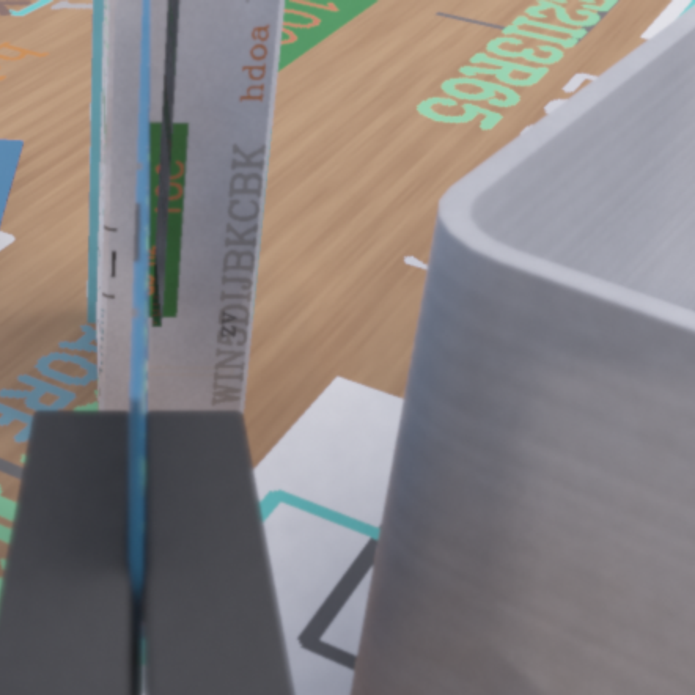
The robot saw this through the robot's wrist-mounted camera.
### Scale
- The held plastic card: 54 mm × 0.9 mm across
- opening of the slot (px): (165, 154)
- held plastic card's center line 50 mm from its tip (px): (141, 412)
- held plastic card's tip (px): (145, 188)
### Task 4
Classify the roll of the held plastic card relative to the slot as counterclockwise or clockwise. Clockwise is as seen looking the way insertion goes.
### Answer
counterclockwise
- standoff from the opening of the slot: 0.87 cm
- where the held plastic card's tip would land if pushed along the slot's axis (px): (143, 158)
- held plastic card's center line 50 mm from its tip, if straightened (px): (163, 413)
